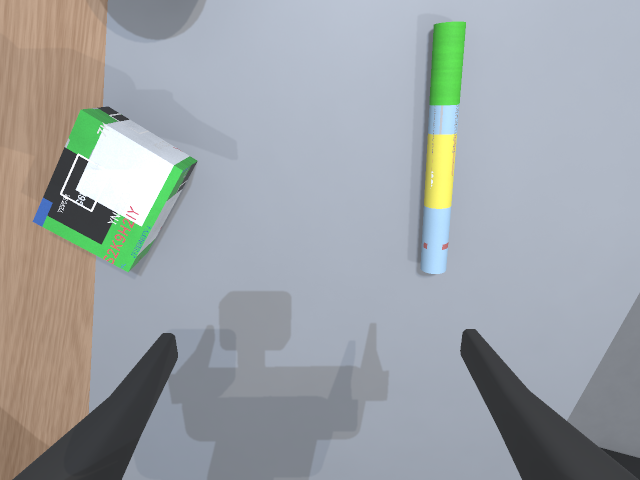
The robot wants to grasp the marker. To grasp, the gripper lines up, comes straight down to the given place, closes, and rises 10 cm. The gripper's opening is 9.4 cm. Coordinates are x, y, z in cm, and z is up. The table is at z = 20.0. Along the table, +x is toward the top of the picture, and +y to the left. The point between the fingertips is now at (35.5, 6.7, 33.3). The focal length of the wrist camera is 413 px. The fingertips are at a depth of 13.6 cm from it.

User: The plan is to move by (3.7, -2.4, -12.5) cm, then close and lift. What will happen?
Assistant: A finger hits the marker on the way in.

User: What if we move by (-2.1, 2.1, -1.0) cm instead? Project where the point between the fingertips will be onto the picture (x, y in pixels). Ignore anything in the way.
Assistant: (262, 375)

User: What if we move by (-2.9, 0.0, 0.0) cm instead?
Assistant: (319, 412)
